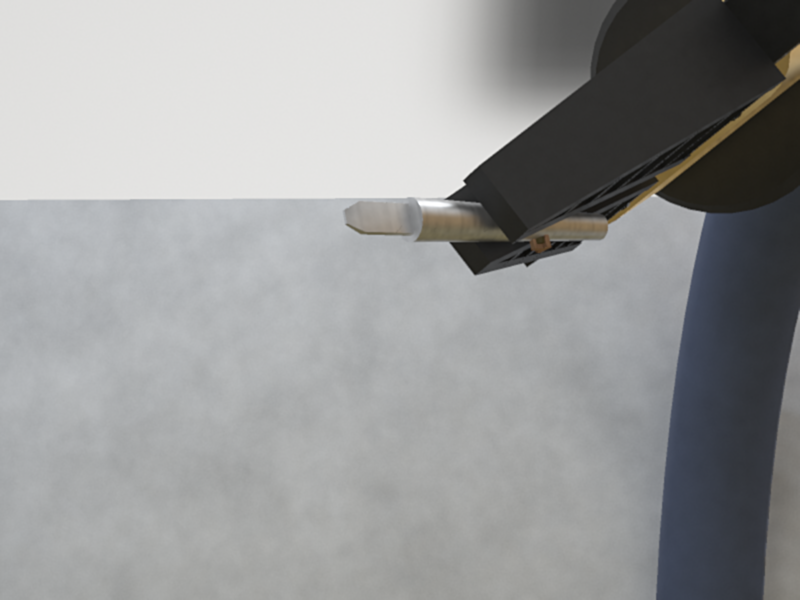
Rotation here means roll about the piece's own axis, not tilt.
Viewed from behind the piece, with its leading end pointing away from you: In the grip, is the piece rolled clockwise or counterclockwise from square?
Counterclockwise
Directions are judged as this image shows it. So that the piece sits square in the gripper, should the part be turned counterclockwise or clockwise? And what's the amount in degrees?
12 degrees counterclockwise
